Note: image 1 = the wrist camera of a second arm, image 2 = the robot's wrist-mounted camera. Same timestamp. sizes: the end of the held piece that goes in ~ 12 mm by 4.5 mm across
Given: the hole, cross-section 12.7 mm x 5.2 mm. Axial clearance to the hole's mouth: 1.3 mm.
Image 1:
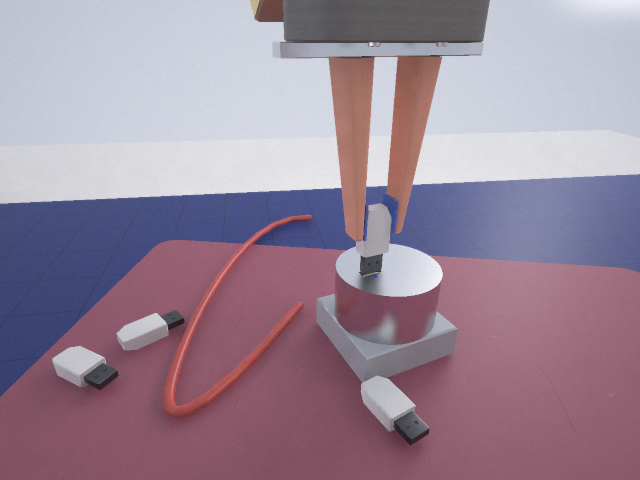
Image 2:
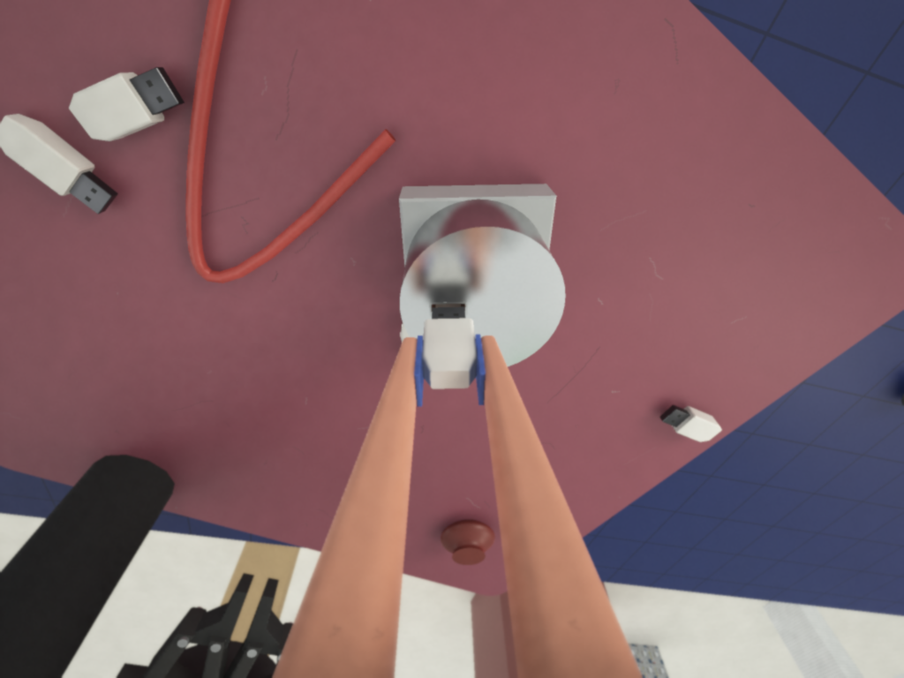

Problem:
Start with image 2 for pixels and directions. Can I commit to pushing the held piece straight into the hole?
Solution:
Yes. It's lined up and straight, so slide it straight in.
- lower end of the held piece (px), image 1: x=370, y=270
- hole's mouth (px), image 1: x=370, y=272
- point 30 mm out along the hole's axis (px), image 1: x=373, y=223
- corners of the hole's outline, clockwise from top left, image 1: x=358, y=272, x=377, y=267, x=382, y=271, x=363, y=276
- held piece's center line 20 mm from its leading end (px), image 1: x=372, y=238
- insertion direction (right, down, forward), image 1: [-0.01, 0.90, 0.44]
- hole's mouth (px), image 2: x=448, y=309
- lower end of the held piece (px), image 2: x=448, y=312
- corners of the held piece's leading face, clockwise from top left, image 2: x=432, y=307, x=464, y=306, x=464, y=317, x=432, y=317
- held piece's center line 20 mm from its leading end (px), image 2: x=449, y=343
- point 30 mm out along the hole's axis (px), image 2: x=449, y=358
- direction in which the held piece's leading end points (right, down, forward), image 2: [-0.02, -0.57, 0.82]
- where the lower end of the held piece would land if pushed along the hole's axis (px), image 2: x=448, y=310
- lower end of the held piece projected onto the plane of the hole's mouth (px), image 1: x=370, y=272

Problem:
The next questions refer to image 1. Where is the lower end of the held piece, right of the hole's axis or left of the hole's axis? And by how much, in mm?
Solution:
0 mm
